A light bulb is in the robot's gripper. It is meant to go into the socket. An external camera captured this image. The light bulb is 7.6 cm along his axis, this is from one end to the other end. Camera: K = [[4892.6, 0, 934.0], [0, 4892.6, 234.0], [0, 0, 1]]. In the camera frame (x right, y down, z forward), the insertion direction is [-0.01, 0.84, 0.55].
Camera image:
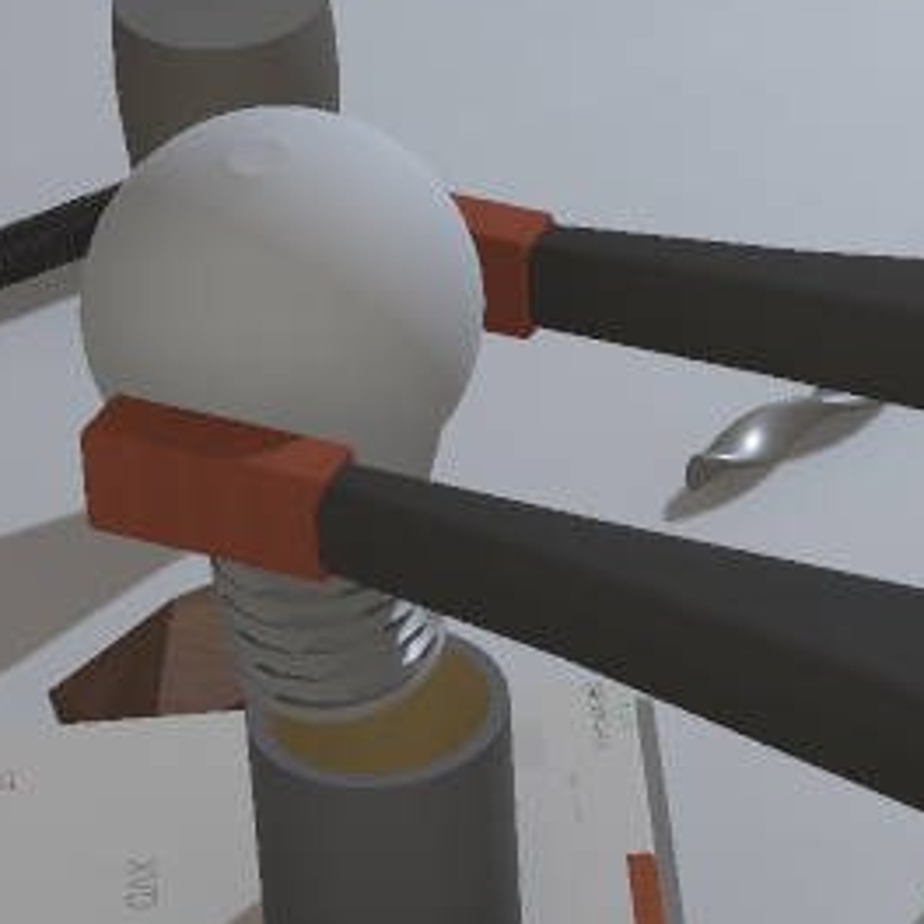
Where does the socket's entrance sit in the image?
(377,703)
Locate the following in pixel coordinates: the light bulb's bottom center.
(338,647)
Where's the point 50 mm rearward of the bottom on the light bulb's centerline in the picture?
(287,333)
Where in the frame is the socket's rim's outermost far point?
(372,634)
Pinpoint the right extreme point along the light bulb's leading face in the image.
(439,634)
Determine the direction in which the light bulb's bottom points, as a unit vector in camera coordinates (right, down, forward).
[0.03, 0.74, 0.67]
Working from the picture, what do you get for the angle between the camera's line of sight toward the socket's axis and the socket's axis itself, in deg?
51.6 degrees
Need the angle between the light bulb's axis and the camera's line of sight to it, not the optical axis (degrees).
44.1 degrees
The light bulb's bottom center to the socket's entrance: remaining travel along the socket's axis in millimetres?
14.8 mm
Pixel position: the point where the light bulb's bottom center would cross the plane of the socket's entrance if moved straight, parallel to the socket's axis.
(345,746)
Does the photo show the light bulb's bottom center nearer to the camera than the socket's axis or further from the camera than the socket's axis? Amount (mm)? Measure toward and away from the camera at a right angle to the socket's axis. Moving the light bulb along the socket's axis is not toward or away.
nearer, 7.6 mm
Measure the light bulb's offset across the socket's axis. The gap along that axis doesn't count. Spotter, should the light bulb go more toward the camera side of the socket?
No
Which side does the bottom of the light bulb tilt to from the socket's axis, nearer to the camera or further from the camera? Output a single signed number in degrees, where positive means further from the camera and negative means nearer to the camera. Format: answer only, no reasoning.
8.3
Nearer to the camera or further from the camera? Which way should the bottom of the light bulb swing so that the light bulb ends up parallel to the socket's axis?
nearer
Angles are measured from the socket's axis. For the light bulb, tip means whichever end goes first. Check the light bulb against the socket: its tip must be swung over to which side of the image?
Left
